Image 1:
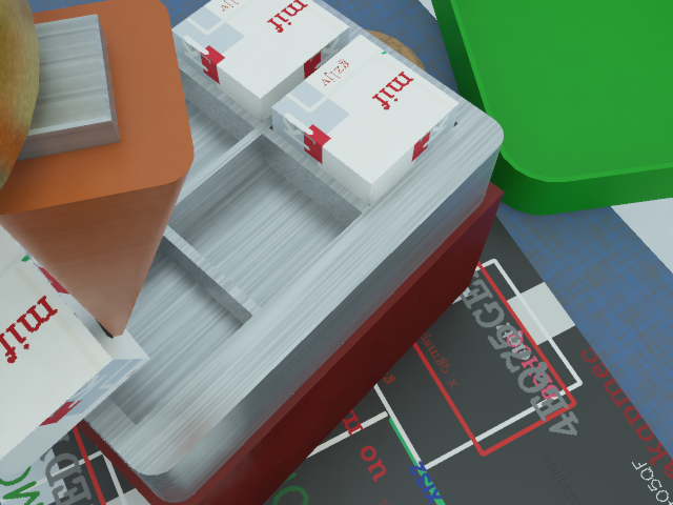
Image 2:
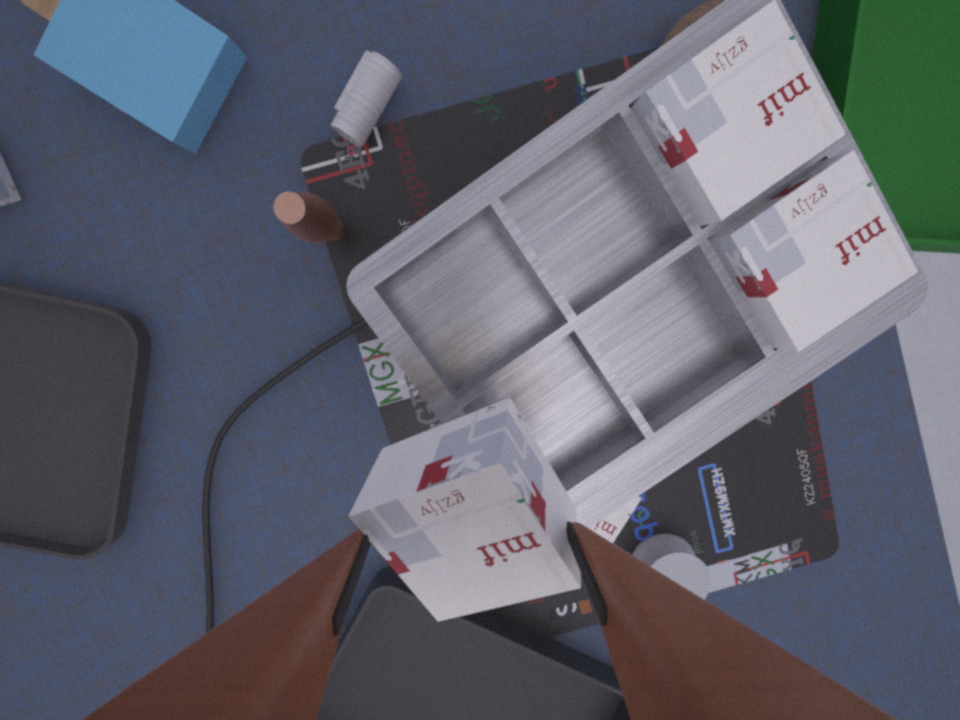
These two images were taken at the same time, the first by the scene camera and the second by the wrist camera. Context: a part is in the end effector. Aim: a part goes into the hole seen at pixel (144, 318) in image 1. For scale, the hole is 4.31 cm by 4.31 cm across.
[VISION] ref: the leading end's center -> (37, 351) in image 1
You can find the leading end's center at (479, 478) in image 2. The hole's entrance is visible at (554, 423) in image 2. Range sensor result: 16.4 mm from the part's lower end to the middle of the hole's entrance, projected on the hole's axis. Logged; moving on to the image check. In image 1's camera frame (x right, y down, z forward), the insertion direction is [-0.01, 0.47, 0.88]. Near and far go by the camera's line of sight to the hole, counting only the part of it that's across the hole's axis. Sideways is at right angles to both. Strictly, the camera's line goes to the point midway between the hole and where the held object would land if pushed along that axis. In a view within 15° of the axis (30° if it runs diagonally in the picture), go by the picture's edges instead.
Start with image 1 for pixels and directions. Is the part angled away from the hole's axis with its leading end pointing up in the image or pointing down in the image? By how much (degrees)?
Up, 21°
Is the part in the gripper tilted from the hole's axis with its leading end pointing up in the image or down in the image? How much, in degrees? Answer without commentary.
Up, 21°
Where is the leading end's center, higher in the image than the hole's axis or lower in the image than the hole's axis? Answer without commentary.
Lower
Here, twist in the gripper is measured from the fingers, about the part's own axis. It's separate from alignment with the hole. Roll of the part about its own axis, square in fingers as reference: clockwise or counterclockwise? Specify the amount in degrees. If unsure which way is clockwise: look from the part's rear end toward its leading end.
Counterclockwise, 29°
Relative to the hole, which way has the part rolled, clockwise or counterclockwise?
Clockwise
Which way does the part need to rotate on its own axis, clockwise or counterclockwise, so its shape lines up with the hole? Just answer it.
Counterclockwise
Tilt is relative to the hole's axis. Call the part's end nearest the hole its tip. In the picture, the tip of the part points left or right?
right
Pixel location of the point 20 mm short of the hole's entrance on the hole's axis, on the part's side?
(129, 287)
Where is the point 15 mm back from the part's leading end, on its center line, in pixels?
(9, 351)
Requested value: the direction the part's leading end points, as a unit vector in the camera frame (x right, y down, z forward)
[0.09, 0.12, 0.99]
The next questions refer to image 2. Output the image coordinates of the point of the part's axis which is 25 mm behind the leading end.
(465, 548)
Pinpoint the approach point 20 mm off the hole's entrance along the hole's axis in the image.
(569, 443)
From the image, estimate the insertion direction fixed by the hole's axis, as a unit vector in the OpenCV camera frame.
[-0.04, -0.14, 0.99]
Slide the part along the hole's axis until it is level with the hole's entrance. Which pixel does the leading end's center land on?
(477, 458)
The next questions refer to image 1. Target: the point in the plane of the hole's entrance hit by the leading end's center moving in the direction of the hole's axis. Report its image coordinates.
(56, 373)
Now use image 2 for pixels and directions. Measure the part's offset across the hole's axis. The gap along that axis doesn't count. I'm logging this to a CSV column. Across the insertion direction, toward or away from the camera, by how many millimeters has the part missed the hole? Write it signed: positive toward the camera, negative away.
-1.7
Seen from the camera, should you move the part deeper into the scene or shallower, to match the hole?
Shallower
